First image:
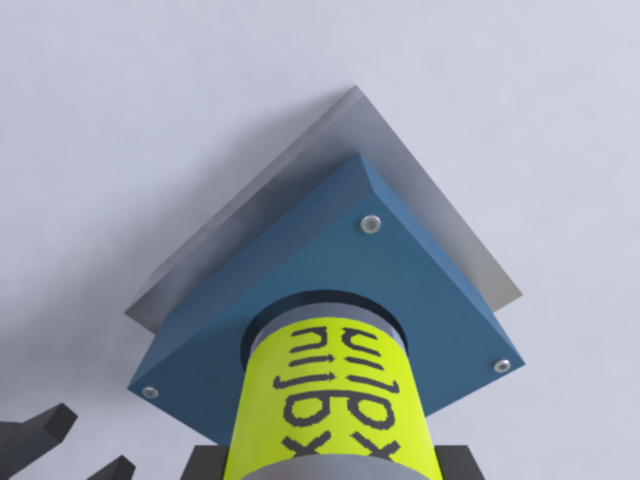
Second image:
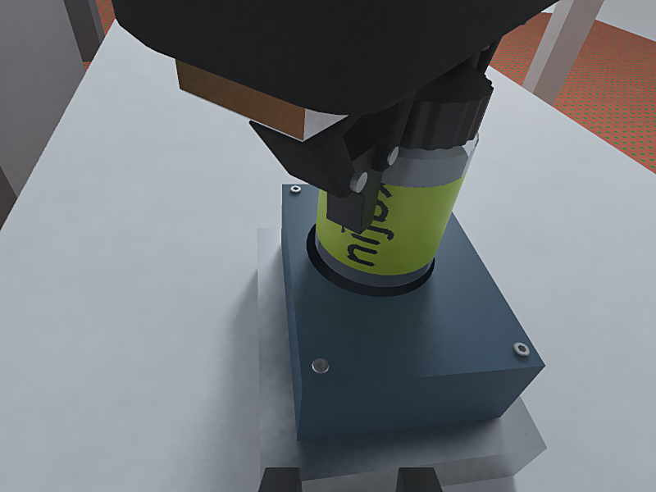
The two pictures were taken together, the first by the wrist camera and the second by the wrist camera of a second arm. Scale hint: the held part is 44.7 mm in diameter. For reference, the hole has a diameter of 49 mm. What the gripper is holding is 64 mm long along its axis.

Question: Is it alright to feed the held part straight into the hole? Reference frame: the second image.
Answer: Yes. It's lined up and straight, so guide it straight in.
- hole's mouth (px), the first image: (324, 357)
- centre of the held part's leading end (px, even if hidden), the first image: (327, 359)
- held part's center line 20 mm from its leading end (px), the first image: (329, 422)
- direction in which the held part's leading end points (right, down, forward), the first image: [0.00, -0.46, 0.89]
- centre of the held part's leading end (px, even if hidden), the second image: (373, 246)
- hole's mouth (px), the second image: (370, 247)
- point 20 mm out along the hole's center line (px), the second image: (380, 204)
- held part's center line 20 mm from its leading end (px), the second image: (383, 203)
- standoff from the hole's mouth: 0 mm
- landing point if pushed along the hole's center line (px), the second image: (373, 246)
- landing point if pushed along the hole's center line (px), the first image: (327, 359)
